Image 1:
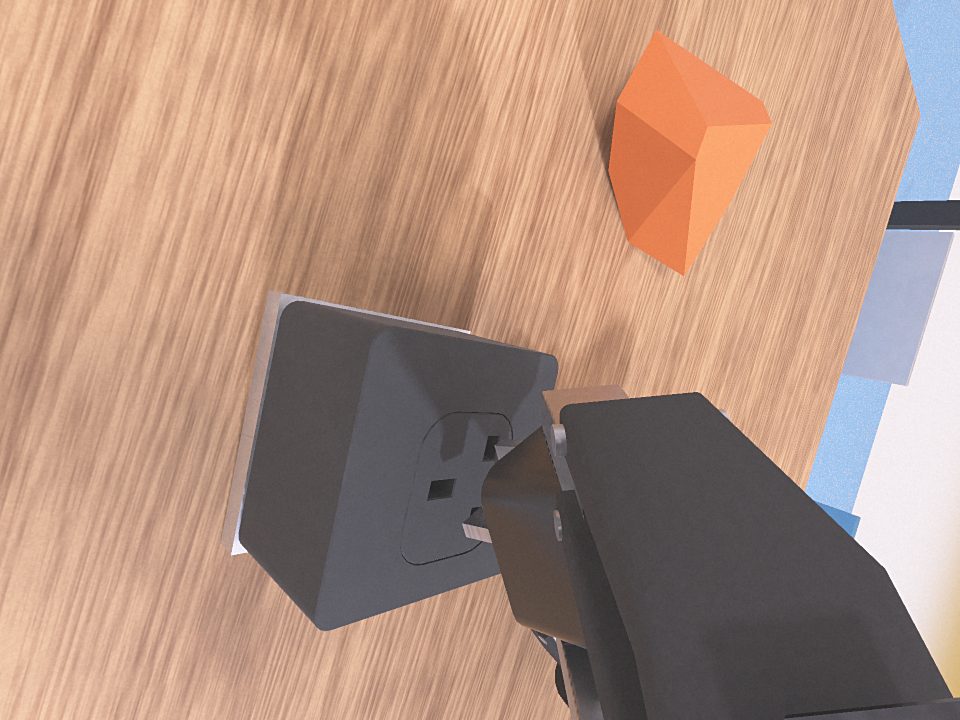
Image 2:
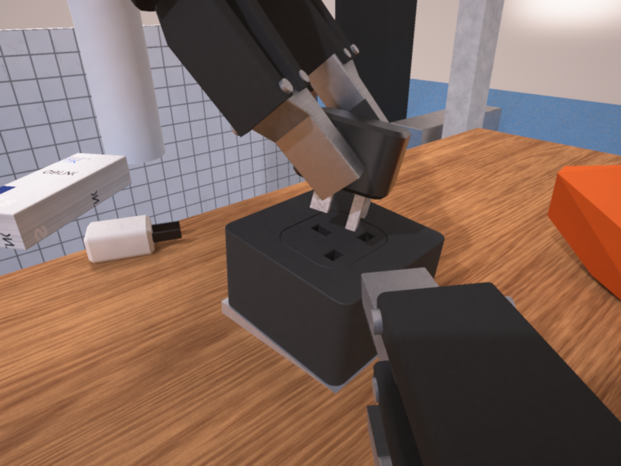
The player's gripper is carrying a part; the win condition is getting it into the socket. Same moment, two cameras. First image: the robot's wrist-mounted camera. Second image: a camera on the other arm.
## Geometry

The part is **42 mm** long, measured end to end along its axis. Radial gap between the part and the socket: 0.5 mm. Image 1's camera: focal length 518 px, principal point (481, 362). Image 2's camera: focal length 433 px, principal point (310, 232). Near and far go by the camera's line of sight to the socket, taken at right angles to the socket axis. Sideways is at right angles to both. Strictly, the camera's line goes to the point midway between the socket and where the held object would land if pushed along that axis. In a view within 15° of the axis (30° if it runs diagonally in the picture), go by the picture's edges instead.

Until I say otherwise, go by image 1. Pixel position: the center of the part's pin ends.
(489, 505)
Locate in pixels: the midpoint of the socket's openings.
(461, 486)
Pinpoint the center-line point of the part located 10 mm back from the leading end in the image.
(519, 510)
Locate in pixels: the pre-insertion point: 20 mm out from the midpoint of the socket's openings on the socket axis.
(515, 515)
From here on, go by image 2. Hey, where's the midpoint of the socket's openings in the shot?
(334, 236)
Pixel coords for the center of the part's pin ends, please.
(335, 215)
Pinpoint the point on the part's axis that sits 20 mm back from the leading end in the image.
(347, 171)
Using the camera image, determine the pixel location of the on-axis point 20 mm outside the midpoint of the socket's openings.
(338, 196)
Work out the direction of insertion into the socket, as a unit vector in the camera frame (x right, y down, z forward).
[-0.06, 0.85, 0.52]
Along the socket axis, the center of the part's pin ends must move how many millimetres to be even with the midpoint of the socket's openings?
11.1 mm
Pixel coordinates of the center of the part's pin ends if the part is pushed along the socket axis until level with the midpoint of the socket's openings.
(333, 237)
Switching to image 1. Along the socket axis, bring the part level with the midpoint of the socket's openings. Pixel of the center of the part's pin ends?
(461, 490)
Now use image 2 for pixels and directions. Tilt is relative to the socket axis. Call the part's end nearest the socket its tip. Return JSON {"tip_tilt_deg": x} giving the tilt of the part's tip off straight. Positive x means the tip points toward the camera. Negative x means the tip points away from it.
{"tip_tilt_deg": 11.9}
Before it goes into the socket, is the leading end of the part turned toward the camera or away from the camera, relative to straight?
toward
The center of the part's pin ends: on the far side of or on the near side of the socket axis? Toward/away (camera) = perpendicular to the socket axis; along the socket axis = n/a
Near side
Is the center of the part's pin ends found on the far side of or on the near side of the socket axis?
Near side
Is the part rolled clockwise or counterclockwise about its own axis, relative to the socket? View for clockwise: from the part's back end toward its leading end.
Counterclockwise
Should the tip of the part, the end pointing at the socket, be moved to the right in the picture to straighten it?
Yes
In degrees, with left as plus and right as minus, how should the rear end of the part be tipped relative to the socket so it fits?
+9.2°
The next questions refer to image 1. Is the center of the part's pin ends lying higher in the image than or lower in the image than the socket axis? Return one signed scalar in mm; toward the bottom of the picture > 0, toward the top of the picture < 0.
+0.9
